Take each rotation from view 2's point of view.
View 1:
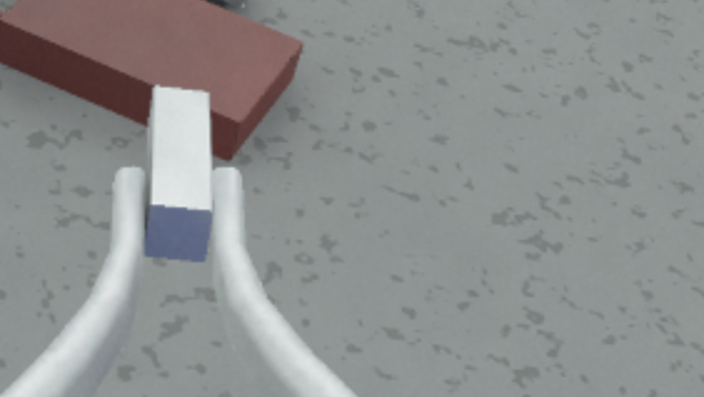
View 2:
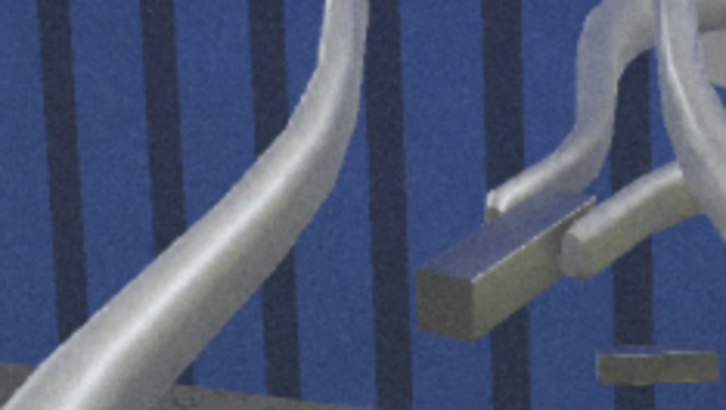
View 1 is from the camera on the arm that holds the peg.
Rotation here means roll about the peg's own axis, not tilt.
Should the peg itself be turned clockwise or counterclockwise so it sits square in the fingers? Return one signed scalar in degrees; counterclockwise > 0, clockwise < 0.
-7
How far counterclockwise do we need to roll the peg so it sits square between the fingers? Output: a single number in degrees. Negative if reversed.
-7
